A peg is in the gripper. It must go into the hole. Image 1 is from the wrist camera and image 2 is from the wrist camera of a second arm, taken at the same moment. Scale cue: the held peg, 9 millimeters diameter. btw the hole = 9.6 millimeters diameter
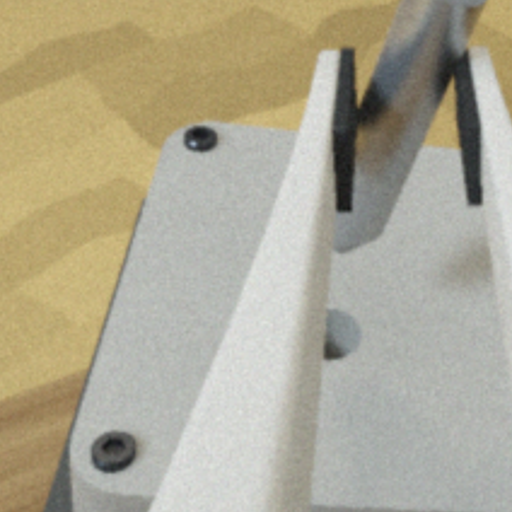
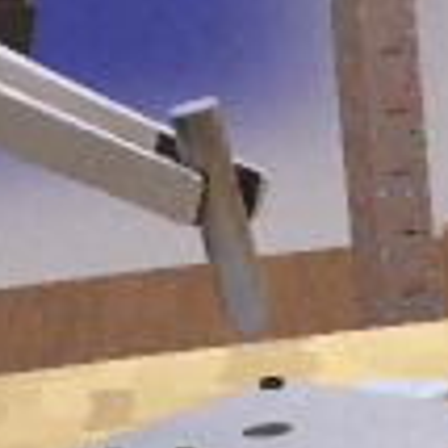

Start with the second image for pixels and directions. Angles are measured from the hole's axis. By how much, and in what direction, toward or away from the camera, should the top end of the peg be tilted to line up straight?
8° away from the camera
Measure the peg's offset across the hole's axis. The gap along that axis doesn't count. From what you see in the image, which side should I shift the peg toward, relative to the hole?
The right
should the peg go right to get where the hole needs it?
yes
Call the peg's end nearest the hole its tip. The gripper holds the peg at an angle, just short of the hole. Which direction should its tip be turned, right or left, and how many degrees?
Left, 8 degrees
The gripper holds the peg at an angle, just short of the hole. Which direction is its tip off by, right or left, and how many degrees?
Right, 8 degrees
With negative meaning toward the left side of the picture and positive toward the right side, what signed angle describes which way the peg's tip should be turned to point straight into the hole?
-8°
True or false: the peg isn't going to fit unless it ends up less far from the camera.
True
